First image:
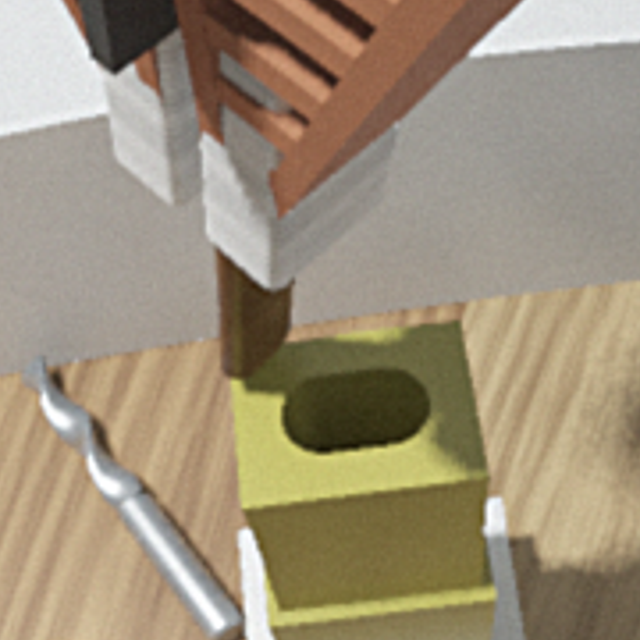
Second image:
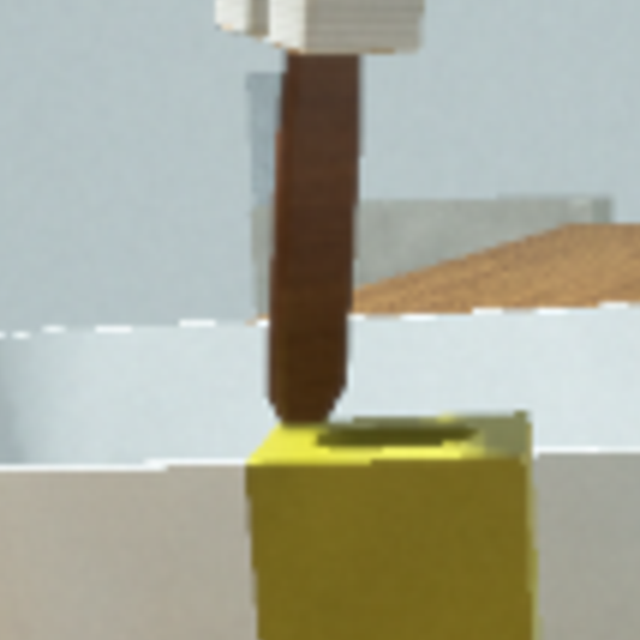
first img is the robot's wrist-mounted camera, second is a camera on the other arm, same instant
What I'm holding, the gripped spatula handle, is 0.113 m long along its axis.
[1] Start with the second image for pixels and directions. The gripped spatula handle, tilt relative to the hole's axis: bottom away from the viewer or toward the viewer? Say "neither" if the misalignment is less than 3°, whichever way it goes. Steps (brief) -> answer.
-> If it were straight, the gripped spatula handle would be seen about 79° from end-on
It's seen about 69° from end-on
Its back end leans 79 - 69 = 10° toward the viewer, so its bottom points away from the viewer
Answer: away

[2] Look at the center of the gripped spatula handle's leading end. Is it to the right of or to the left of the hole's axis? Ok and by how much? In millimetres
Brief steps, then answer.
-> Bottom at [305, 420], hole at [394, 436]
Gap along the axis ≈ 0.4 mm
Pushed straight in, it lands at [305, 423]
Its miss has a component of 88.0 px to the left
Scale that way ≈ 8.79 px/mm
Offset = 88.0 / 8.79 = 10.0 mm
Answer: 10.0 mm left

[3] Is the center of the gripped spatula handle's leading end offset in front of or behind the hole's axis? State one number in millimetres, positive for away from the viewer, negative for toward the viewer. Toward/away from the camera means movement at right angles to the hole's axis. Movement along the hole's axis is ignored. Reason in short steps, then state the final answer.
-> The second image: bottom at [305, 420], hole at [394, 436]
The first image: bottom at [255, 361], hole at [355, 410]
Let g be the gap along the axis, d the offset away from the second image's camera, and s the offset to the right in the second image
s ≈ -10.0 mm
In the second image it looks 2.5 mm out along the axis: 0.98 g + 0.21 d + 0.01 s = 2.5
In the first image it looks 7.8 mm out along the axis: 0.5 g + 0.86 d + 0.12 s = 7.8
Solving: g = 0.5 mm, d = 10.2 mm
Answer: 10.2

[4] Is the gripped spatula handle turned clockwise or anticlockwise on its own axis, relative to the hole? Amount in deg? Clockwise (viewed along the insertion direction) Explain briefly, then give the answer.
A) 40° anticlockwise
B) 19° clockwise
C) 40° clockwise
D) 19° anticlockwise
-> Across its bottom, its midline runs from [281, 424] to [328, 416]
Matched to the hole, that would run from [278, 417] to [331, 423]
So it's rolled about 40° anticlockwise
Answer: A

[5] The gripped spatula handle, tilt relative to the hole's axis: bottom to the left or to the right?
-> left

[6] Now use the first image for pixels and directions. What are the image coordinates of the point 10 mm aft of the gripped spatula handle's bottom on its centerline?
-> [256, 327]

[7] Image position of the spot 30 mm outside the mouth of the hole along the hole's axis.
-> [333, 263]

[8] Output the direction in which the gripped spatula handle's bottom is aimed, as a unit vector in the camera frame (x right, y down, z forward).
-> [0.00, 0.21, 0.98]

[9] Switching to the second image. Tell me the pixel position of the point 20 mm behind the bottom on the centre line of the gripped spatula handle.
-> [313, 254]

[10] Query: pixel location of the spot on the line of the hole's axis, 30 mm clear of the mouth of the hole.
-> [378, 163]

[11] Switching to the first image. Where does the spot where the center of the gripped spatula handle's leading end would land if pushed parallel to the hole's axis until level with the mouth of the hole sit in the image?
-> [256, 362]

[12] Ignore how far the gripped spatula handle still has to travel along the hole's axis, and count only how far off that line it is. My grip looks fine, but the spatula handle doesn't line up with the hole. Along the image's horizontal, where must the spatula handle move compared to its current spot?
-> To the right of it.

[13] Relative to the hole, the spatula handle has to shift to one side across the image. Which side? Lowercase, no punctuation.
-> right
